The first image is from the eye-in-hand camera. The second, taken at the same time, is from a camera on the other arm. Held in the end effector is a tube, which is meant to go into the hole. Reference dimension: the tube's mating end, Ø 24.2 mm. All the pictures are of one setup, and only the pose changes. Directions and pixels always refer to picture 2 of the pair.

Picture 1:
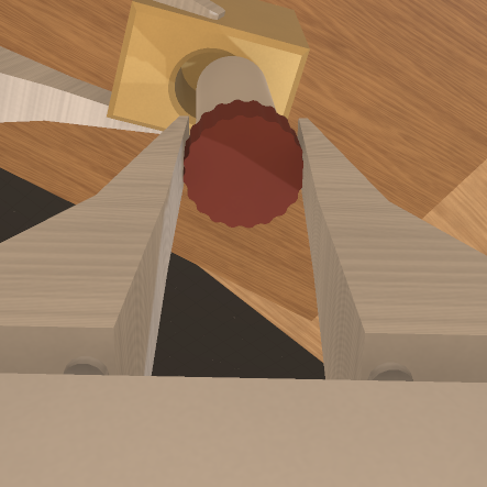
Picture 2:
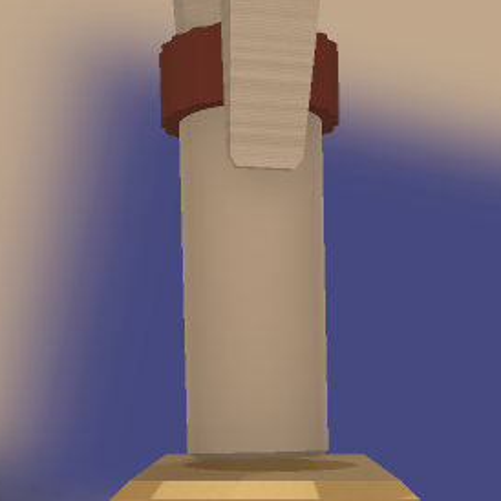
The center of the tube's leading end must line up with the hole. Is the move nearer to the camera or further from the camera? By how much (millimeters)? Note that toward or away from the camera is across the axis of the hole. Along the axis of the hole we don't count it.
6.9 mm nearer

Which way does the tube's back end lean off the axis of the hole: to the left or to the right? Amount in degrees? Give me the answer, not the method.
1° left
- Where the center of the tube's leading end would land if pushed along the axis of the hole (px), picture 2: [258, 461]
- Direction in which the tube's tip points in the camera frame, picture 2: [0.02, 1.00, 0.05]
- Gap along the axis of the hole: 0.7 mm

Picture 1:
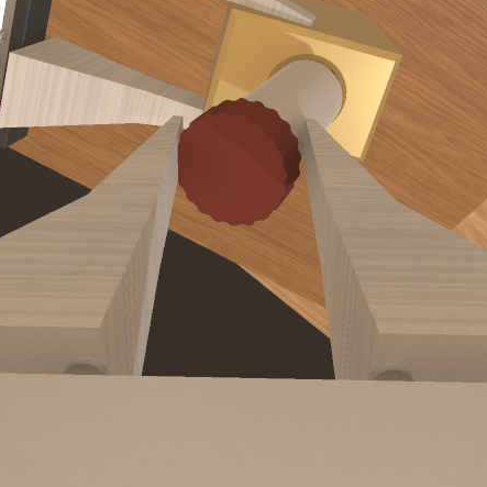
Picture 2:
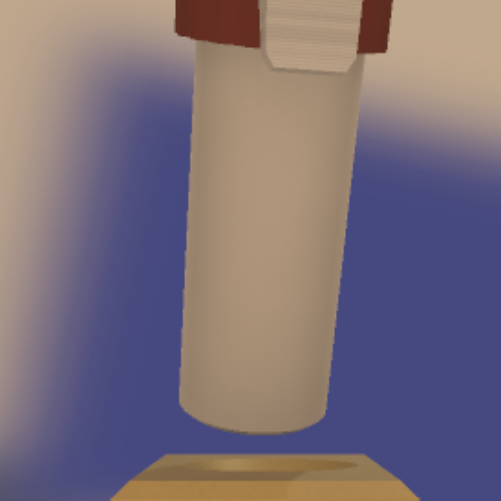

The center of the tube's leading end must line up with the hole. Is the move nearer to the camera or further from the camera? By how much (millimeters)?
0.7 mm further

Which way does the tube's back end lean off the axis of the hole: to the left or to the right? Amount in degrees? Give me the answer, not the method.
4° right
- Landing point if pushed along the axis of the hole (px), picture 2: [252, 465]
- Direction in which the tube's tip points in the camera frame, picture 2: [-0.08, 0.89, 0.44]
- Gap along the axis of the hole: 9.3 mm
